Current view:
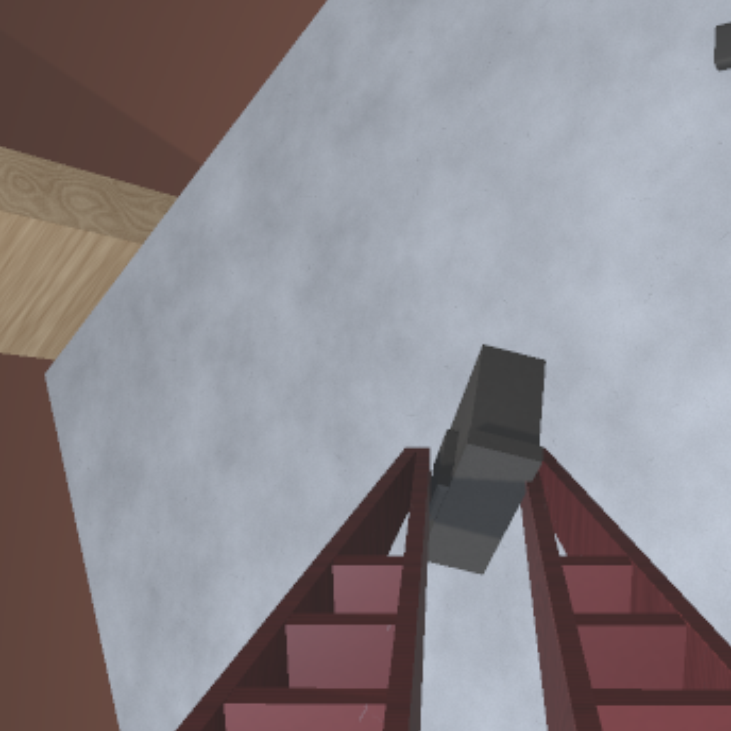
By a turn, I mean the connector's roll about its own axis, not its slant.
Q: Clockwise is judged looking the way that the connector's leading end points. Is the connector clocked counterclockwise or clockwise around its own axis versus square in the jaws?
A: clockwise
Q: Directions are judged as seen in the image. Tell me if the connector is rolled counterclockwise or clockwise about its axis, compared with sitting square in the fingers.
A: clockwise
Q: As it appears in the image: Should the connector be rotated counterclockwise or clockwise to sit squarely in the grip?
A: counterclockwise
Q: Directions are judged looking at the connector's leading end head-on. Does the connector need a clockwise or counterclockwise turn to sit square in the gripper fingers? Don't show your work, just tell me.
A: clockwise
